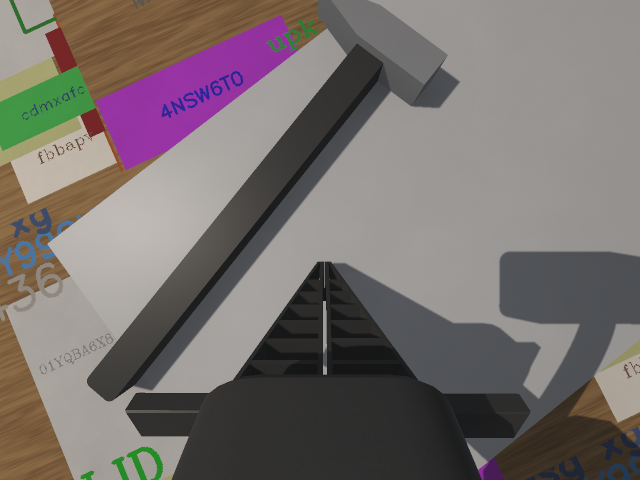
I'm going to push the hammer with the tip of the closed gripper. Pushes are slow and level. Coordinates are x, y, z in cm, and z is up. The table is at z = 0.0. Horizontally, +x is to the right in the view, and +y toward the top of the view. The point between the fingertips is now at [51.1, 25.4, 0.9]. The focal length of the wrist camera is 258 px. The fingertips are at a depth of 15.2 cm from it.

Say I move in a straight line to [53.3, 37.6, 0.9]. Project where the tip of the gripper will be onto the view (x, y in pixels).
[361, 67]

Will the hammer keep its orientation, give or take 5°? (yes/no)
no
